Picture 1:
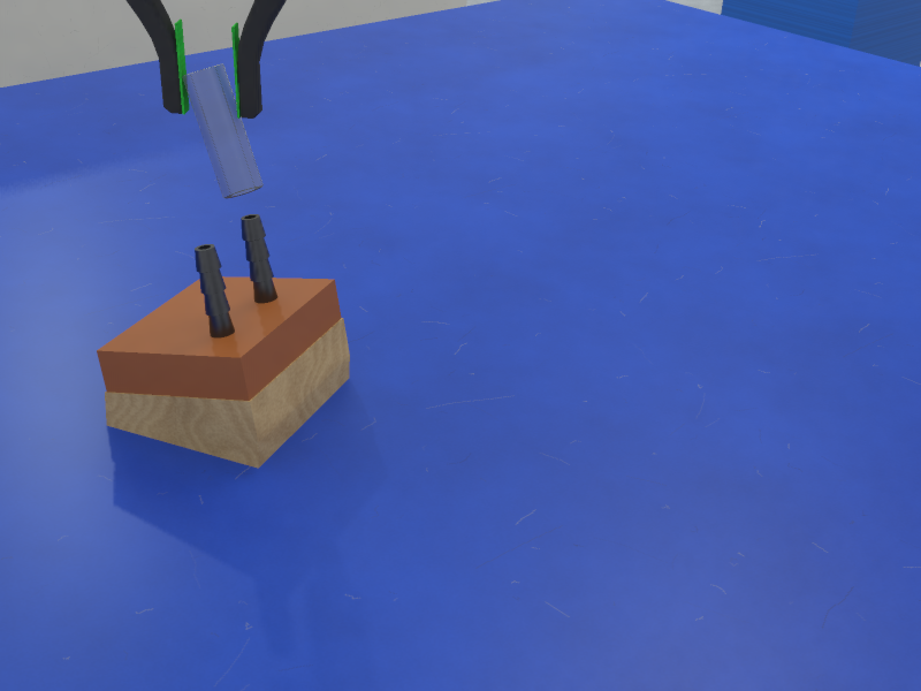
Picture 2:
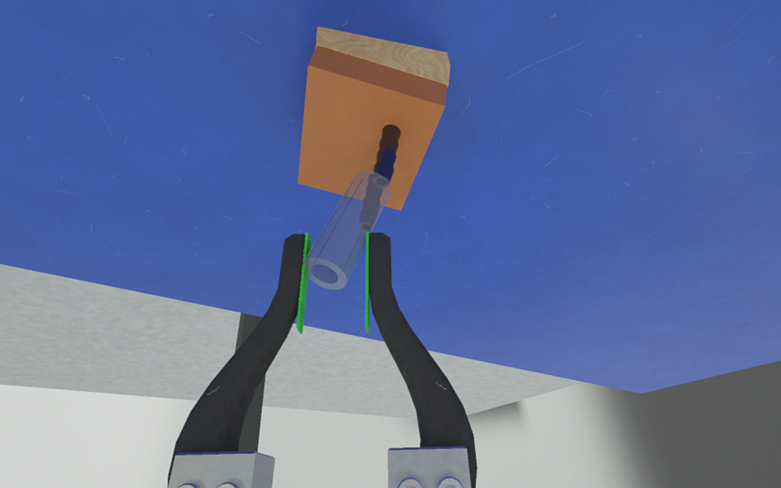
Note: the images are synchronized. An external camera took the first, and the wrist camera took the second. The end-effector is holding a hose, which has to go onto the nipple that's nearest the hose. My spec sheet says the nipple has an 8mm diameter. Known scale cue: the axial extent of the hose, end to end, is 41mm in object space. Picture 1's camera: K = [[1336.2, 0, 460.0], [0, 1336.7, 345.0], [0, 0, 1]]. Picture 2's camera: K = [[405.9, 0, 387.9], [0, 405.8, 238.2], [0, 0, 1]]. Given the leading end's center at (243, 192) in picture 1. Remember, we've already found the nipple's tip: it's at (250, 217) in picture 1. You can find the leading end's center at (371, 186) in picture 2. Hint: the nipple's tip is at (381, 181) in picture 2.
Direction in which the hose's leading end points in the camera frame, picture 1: [0.28, 0.92, 0.26]
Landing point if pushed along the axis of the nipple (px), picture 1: (247, 213)

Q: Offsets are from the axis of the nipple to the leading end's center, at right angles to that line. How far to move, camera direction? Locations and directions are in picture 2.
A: 4.2 mm away from the camera.

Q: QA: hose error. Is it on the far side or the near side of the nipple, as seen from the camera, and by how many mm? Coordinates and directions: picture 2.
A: Near side, 4.2 mm
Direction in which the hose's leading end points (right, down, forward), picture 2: [0.30, -0.70, 0.65]

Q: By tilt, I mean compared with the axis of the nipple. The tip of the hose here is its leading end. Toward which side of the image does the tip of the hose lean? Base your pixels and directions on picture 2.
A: Right

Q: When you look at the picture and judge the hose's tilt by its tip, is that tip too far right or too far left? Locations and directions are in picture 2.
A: The tip is too far right.
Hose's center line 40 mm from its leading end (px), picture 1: (204, 73)
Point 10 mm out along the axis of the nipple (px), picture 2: (377, 201)
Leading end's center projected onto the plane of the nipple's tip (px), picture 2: (374, 172)
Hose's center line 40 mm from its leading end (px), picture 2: (326, 270)

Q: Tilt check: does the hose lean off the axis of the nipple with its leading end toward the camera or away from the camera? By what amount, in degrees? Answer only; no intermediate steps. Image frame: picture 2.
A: Away, 4°

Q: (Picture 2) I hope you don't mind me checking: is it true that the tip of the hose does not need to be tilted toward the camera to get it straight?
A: No
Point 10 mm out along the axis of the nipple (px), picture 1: (244, 187)
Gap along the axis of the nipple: 0.0072 m
